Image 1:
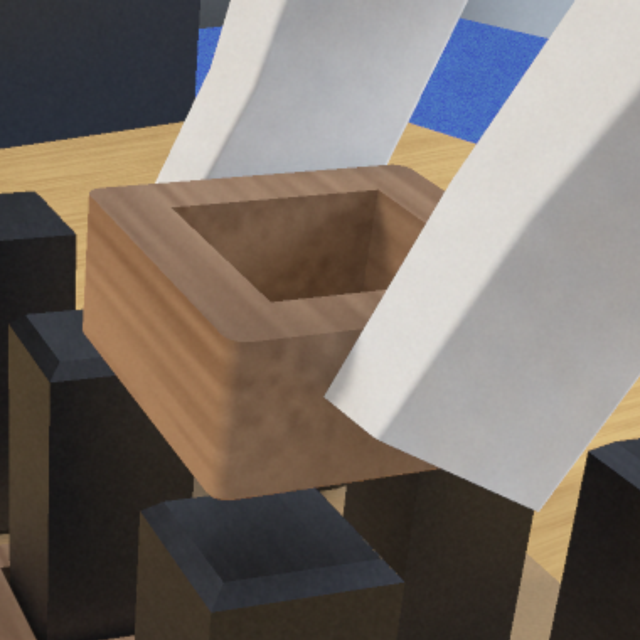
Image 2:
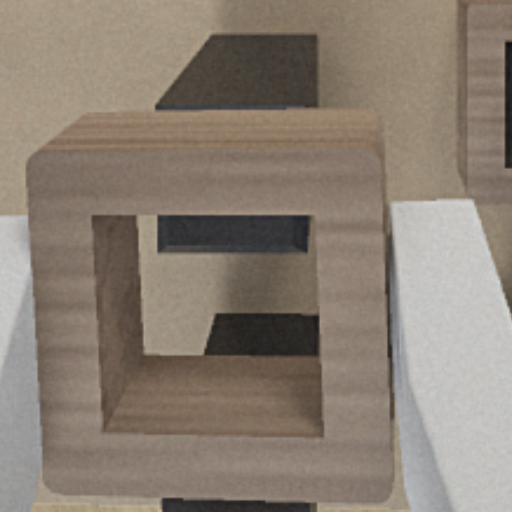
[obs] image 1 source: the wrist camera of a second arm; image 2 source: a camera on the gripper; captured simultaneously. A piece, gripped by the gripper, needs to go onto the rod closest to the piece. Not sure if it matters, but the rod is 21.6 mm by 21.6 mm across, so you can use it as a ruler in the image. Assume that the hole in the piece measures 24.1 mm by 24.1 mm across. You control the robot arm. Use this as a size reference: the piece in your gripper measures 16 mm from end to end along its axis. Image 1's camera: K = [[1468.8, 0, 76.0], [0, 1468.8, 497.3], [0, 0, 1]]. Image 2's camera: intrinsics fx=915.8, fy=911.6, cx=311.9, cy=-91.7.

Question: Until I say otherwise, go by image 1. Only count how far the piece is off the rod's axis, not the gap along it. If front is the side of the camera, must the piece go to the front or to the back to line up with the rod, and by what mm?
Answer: To the front, 4.1 mm.
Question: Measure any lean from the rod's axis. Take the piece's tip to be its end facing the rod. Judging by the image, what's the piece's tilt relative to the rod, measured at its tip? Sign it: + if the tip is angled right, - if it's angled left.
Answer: -2°
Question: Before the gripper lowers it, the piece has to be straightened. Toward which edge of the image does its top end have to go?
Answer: Left
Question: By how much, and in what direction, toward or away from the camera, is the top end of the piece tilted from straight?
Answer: 3° toward the camera
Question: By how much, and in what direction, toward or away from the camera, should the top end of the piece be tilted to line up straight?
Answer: 3° away from the camera
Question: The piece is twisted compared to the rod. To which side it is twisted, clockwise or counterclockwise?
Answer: Counterclockwise
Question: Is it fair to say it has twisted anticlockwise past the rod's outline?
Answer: Yes
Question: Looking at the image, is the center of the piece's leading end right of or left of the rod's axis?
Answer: Right
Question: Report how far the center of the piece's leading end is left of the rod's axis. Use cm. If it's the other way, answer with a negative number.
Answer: -0.28
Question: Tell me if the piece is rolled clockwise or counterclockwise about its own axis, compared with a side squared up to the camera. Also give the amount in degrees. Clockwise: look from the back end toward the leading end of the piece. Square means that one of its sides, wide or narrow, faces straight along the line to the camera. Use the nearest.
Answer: 30 degrees counterclockwise
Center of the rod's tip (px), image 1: [268, 529]
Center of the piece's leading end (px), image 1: [309, 385]
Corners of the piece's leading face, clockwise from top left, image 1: [77, 327], [382, 294], [571, 450], [213, 504]
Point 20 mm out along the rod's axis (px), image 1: [284, 357]
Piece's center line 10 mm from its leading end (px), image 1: [321, 297]
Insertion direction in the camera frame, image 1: [-0.02, 0.88, 0.48]
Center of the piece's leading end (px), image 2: [234, 261]
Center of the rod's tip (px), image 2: [229, 184]
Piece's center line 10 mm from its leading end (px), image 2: [218, 299]
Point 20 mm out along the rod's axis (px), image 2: [208, 242]
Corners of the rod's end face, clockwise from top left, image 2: [166, 122], [291, 122], [292, 246], [168, 245]
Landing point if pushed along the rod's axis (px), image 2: [247, 214]
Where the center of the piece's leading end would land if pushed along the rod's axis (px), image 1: [296, 513]
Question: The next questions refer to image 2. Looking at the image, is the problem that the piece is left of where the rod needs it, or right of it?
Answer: It's right of it.
